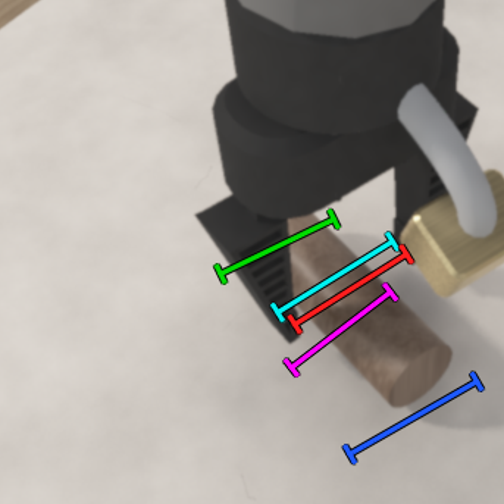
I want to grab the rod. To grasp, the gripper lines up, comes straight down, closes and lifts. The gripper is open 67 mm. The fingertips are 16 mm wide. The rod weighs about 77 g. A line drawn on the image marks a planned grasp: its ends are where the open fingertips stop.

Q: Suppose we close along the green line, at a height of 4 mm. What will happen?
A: It's held firmly, and lifts cleanly.
